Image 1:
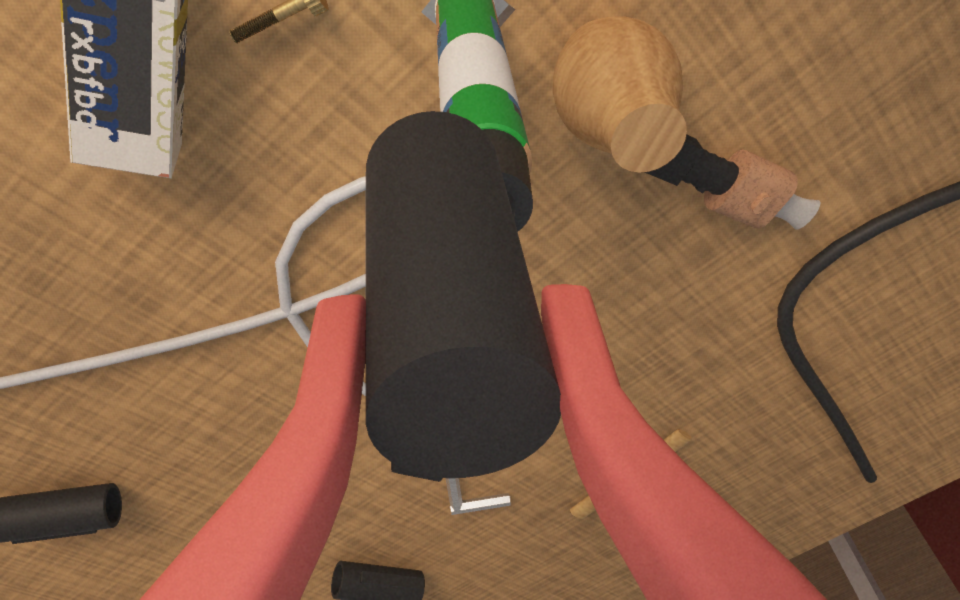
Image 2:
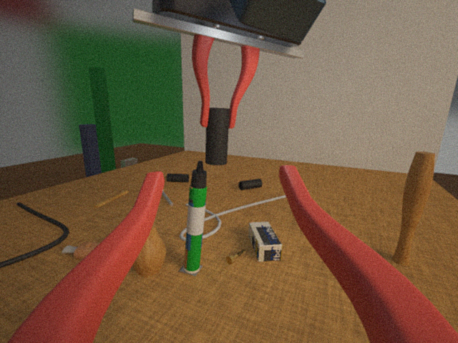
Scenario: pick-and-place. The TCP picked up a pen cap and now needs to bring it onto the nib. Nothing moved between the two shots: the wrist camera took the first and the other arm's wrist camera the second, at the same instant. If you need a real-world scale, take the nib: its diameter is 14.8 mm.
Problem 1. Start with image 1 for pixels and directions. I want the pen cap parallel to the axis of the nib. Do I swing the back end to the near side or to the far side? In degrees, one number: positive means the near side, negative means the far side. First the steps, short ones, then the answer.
If it were straight, the pen cap would be seen about 29° from end-on
It's seen about 31° from end-on
Its back end leans 31 - 29 = 2° to the far side, so its leading end points to the near side
Final answer: +2
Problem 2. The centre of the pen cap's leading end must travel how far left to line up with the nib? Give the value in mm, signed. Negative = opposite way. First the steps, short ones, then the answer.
Leading end at (432, 171), nib at (498, 238)
Gap along the axis ≈ 2.4 mm
Pushed straight on, it lands at (432, 163)
Its miss has a component of 58.7 px left
Scale that way ≈ 6.56 px/mm
Offset = 58.7 / 6.56 = 8.9 mm
Final answer: -8.9
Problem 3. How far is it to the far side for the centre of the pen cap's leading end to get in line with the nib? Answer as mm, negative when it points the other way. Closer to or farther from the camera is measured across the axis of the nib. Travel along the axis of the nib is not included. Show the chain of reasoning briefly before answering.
Image 1: leading end at (432, 171), nib at (498, 238)
Image 2: leading end at (216, 162), nib at (200, 161)
Let g be the gap along the axis, d the offset away from image 1's camera, and s the offset to the right in image 1
s ≈ -9.0 mm
In image 1 it looks -10.9 mm out along the axis: 0.56 g + 0.83 d + 0.06 s = -10.9
In image 2 it looks -0.2 mm out along the axis: 0.97 g + 0.24 d - 0.1 s = -0.2
Solving: g = 2.3 mm, d = -14.1 mm
Final answer: +14.1
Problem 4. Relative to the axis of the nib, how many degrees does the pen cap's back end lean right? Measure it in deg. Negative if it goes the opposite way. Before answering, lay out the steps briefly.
Leading end at (432, 171)
30 mm back along its center line: (450, 307)
If it were straight, that would be at (435, 300)
The difference has a component of 13.8 px right
At about 8.85 px/mm, that's 13.8 / 8.85 = 1.6 mm
Its back end leans asin(1.6 / 30) = 3° that way, so its leading end points left
Final answer: +3
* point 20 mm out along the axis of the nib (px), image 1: (510, 319)
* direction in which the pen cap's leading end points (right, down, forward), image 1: [-0.11, -0.64, 0.76]
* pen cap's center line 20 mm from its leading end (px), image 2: (216, 140)
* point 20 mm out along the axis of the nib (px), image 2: (202, 139)
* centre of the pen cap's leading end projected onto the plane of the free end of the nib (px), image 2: (215, 165)
